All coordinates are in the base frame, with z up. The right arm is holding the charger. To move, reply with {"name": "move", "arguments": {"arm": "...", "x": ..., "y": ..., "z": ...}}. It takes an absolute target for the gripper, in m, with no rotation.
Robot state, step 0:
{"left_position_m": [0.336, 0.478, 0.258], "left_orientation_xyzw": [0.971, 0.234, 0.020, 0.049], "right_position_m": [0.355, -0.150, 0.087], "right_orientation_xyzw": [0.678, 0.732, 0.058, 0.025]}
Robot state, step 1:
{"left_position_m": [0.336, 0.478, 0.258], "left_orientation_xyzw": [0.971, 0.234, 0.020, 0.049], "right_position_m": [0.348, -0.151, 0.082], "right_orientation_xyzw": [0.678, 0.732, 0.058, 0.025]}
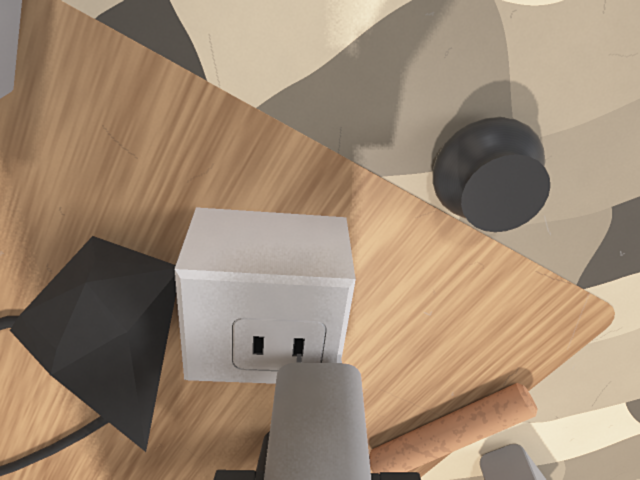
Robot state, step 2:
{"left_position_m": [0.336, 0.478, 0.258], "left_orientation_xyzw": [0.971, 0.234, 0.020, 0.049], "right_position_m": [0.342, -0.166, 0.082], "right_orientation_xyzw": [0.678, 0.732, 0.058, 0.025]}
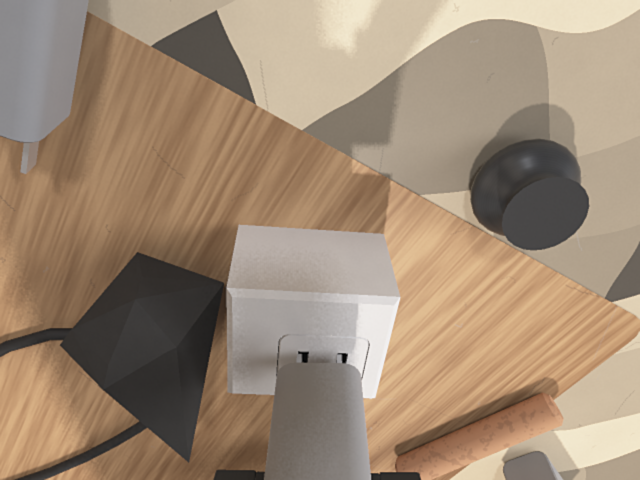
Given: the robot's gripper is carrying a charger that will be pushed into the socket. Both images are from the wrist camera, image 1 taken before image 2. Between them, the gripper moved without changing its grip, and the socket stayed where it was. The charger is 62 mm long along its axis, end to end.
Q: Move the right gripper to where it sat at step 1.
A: {"name": "move", "arguments": {"arm": "right", "x": 0.348, "y": -0.151, "z": 0.082}}

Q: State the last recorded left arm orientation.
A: [0.971, 0.234, 0.020, 0.049]

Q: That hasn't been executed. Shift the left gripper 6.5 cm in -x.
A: {"name": "move", "arguments": {"arm": "left", "x": 0.271, "y": 0.478, "z": 0.258}}
